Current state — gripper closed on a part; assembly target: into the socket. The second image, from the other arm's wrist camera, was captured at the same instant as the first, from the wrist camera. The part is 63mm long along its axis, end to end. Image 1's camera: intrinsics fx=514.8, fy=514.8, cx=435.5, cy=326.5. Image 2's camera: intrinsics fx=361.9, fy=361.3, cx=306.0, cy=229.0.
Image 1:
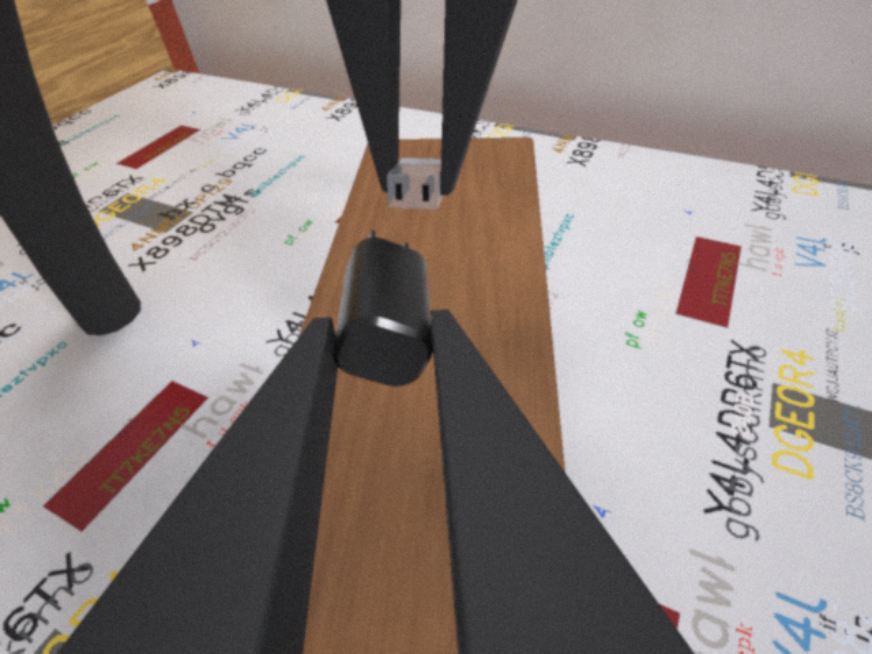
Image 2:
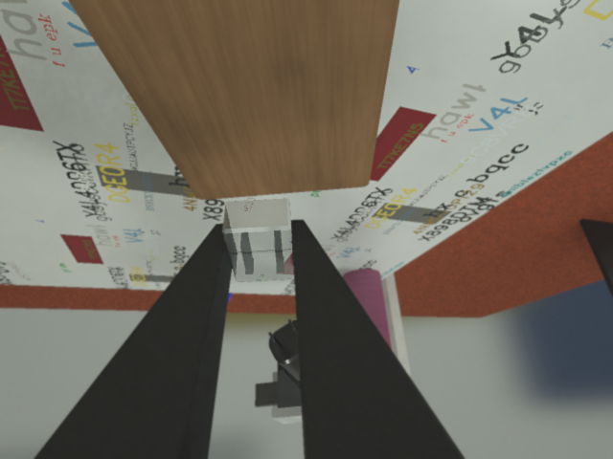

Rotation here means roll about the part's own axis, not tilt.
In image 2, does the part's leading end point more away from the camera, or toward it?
Toward
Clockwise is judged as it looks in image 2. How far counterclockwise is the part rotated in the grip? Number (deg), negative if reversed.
27
